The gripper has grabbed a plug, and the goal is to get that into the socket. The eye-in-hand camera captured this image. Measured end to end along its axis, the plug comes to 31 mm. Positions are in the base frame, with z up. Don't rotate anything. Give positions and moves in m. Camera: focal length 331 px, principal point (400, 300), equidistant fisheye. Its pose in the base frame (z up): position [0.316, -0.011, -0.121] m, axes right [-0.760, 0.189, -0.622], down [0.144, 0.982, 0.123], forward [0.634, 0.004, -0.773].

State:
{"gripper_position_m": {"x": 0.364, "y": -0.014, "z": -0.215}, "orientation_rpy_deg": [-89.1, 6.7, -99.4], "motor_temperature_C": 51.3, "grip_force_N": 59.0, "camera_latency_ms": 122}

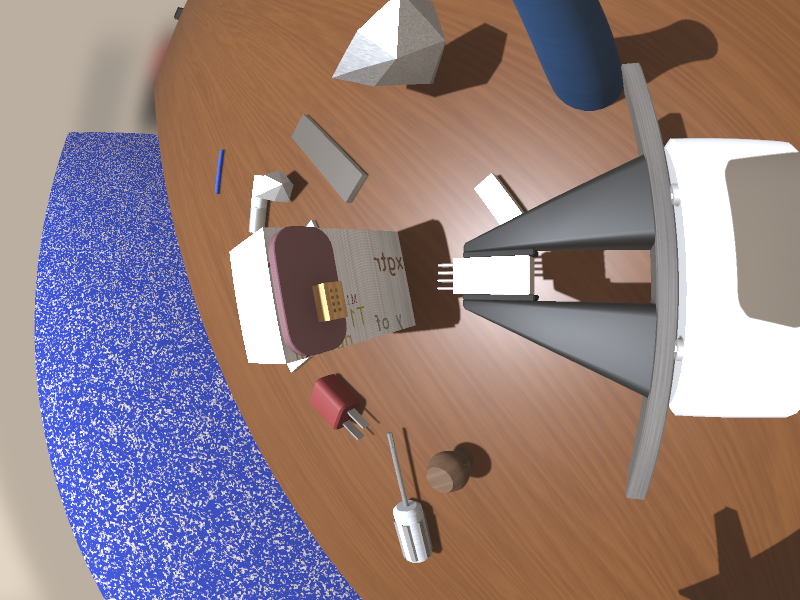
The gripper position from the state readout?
{"x": 0.364, "y": -0.014, "z": -0.215}

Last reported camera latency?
122 ms

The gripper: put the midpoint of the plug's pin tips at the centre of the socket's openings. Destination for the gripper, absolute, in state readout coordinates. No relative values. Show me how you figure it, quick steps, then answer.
Now at {"x": 0.364, "y": -0.014, "z": -0.215}
Move by {"x": 0.040, "y": 0.000, "z": 0.013}
x: 0.364 + 0.040 = 0.404
y: -0.014 + 0.000 = -0.014
z: -0.215 + 0.013 = -0.202
Answer: {"x": 0.404, "y": -0.014, "z": -0.202}
